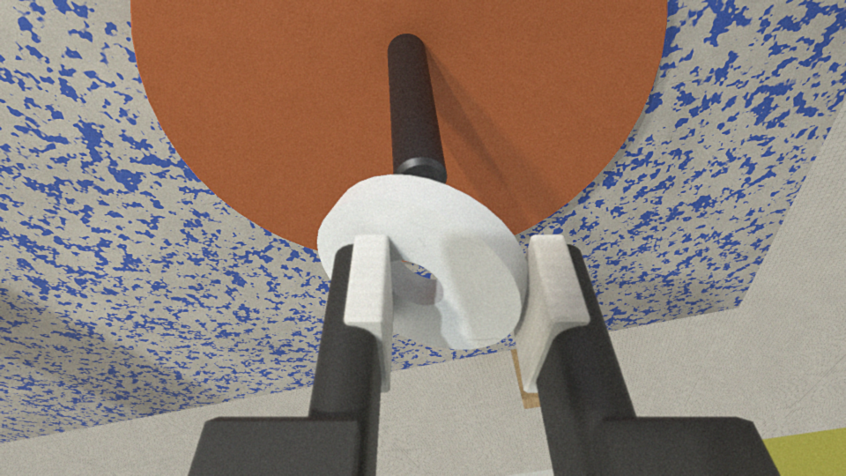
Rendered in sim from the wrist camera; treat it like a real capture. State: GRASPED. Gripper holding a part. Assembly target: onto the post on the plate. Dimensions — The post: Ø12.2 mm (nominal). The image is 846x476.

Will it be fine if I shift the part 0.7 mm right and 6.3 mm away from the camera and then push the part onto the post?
Not yet. That move goes the wrong way. Swing the part's tail end 25 deg right and 4 deg away from the camera, pivoting on its leading end. Move the part 0.7 mm right and 6.3 mm toward the camera. Then push it straight on.
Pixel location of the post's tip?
(420, 181)
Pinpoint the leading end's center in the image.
(425, 258)
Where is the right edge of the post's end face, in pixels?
(442, 179)
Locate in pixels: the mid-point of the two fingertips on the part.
(455, 277)
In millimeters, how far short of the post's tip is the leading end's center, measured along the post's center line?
16.9 mm
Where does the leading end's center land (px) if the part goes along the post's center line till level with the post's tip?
(420, 202)
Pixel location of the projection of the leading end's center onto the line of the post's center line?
(427, 238)
